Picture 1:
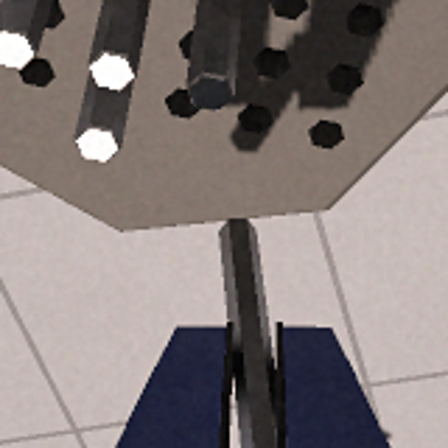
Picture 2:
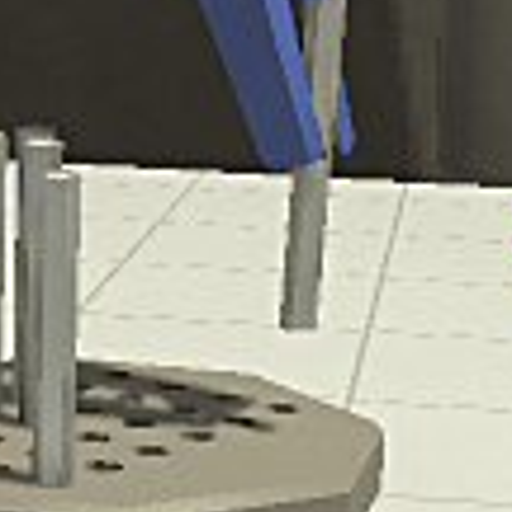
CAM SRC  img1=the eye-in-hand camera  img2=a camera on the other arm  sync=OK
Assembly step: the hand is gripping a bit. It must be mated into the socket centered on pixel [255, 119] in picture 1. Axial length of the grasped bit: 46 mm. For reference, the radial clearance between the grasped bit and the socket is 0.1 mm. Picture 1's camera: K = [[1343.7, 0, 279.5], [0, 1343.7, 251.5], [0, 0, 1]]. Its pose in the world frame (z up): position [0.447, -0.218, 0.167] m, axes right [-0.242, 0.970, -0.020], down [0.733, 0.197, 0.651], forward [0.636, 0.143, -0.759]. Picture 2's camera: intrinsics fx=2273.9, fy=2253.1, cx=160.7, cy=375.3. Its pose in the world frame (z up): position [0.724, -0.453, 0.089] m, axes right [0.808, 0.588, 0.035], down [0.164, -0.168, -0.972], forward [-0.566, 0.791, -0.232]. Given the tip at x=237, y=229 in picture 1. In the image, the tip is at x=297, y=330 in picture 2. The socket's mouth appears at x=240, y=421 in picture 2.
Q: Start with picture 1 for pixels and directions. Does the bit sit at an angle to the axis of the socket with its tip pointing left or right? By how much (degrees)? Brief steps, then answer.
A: Tip at x=237, y=229
30 mm back along its center line: x=256, y=386
If it were straight, that would be at x=226, y=387
The difference has a component of 29.5 px right
At about 8.26 px/mm, that's 29.5 / 8.26 = 3.6 mm
Its rear end leans asin(3.6 / 30) = 7° that way, so its tip points left
Final answer: left, 7°

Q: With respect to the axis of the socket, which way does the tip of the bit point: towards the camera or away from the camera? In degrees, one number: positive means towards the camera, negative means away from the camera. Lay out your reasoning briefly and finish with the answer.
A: Tip at x=237, y=229
30 mm back along its center line: x=256, y=386
If it were straight, that would be at x=226, y=387
The difference has a component of 1.7 px towards the camera
At about 5.72 px/mm, that's 1.7 / 5.72 = 0.3 mm
Its rear end leans asin(0.3 / 30) = 1° that way, so its tip points away from the camera
Final answer: -1

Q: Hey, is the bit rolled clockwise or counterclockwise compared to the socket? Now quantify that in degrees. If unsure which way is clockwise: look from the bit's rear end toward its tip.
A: counterclockwise, 13°

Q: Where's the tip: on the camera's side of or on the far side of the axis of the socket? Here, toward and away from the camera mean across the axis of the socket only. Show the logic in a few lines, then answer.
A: Picture 1: tip at x=237, y=229, socket at x=255, y=119
Picture 2: tip at x=297, y=330, socket at x=240, y=421
Let g be the gap along the axis, d the offset away from picture 1's camera, and s the offset to the right in picture 1
s ≈ -1.5 mm
In picture 1 it looks 15.3 mm out along the axis: 0.57 g + 0.82 d + 0.01 s = 15.3
In picture 2 it looks 12.8 mm out along the axis: 0.97 g - 0.1 d + 0.23 s = 12.8
Solving: g = 14.4 mm, d = 8.6 mm
Final answer: far side
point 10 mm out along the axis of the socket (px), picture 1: x=253, y=161
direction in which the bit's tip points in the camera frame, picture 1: [-0.10, -0.65, 0.76]
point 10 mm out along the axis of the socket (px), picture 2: x=243, y=352
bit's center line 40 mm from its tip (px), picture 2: x=323, y=34
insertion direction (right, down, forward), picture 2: [-0.03, 0.97, 0.23]
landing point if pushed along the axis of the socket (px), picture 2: x=292, y=432
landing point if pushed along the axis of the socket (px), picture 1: x=241, y=166
